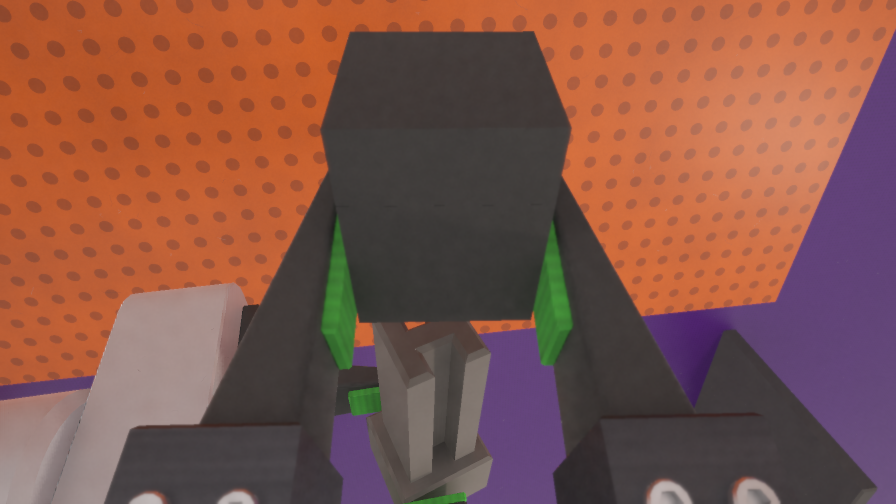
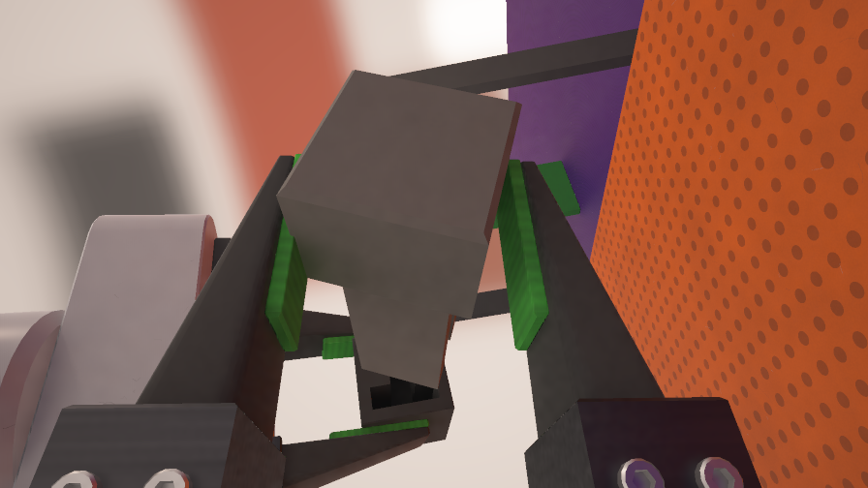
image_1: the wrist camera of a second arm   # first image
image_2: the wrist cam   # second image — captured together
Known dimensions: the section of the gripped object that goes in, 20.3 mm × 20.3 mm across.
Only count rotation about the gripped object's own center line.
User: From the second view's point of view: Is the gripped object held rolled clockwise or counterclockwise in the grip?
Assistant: clockwise
